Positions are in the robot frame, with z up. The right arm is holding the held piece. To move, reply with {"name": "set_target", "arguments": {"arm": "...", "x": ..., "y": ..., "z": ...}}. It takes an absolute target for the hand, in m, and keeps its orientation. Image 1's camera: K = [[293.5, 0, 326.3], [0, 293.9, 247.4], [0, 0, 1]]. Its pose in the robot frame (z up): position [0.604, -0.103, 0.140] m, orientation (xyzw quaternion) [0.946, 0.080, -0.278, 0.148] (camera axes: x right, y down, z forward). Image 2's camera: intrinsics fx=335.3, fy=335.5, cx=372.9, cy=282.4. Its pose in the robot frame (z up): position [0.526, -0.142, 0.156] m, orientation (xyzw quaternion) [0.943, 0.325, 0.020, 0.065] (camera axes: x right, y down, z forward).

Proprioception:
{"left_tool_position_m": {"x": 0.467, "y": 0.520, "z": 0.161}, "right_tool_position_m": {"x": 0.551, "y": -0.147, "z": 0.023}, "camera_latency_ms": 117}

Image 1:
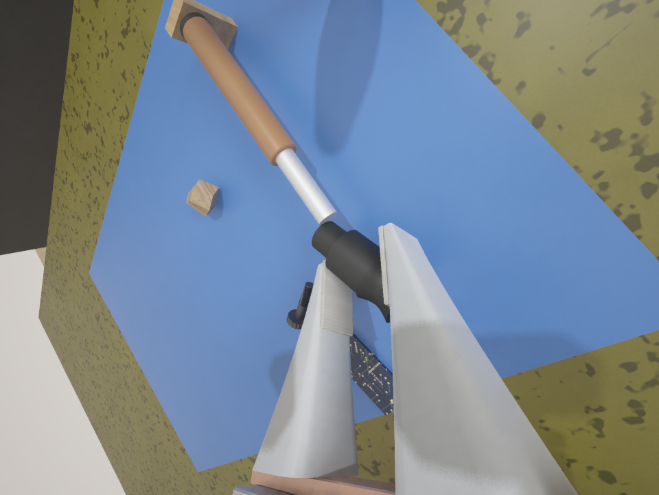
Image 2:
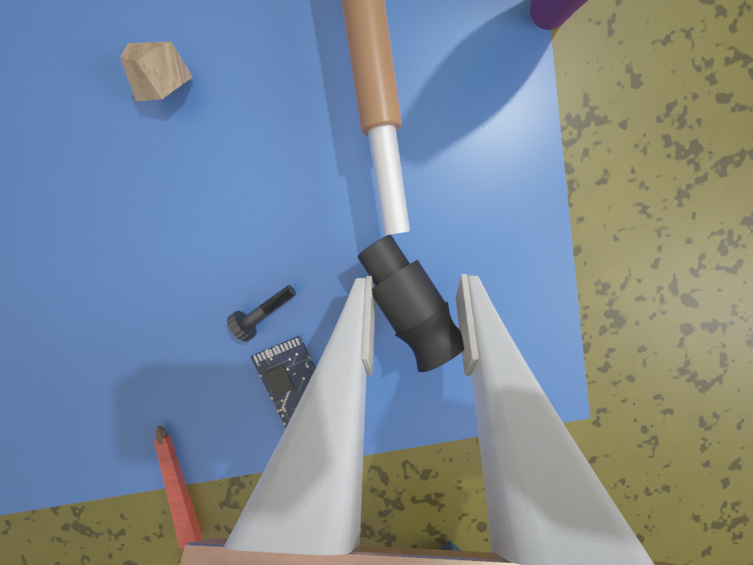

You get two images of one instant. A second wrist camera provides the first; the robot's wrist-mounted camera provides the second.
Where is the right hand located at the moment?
{"x": 0.551, "y": -0.147, "z": 0.023}
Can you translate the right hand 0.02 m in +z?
{"name": "set_target", "arguments": {"arm": "right", "x": 0.551, "y": -0.147, "z": 0.043}}
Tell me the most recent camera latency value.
117 ms
